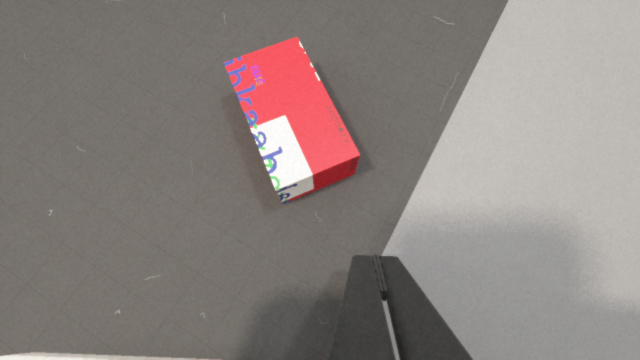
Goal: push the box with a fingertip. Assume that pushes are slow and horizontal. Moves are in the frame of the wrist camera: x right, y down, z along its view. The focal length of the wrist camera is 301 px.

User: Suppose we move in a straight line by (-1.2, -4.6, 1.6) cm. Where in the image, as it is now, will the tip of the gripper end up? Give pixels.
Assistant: (336, 133)

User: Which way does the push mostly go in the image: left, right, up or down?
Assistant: up

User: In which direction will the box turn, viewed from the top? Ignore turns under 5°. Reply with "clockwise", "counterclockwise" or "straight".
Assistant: counterclockwise

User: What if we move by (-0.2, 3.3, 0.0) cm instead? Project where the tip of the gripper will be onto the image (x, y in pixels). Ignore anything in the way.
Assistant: (368, 354)

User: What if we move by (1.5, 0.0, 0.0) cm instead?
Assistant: (419, 259)
